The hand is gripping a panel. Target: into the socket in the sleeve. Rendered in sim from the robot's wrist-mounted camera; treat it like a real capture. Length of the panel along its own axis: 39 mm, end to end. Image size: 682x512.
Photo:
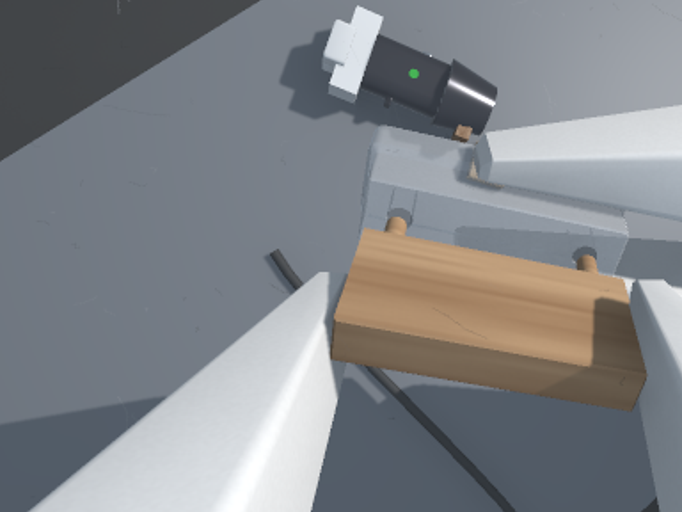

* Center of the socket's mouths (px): (493, 238)
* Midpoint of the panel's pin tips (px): (492, 243)
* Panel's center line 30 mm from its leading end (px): (490, 332)
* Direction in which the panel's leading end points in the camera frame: [0.00, -0.56, 0.83]
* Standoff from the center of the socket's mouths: 2.8 mm
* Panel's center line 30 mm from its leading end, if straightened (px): (492, 339)
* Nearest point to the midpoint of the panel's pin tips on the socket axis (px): (493, 245)
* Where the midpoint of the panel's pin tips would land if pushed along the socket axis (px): (492, 236)
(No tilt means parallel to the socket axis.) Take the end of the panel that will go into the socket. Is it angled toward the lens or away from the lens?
Away from the lens
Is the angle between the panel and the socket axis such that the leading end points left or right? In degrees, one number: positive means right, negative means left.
1
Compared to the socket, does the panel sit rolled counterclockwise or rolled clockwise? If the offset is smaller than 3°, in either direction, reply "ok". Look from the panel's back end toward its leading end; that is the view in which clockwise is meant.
ok
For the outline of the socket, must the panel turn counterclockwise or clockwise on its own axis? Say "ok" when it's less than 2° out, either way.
ok
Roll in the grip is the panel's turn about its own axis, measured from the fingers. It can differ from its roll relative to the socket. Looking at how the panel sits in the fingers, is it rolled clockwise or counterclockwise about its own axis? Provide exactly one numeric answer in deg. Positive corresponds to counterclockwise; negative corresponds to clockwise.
-11
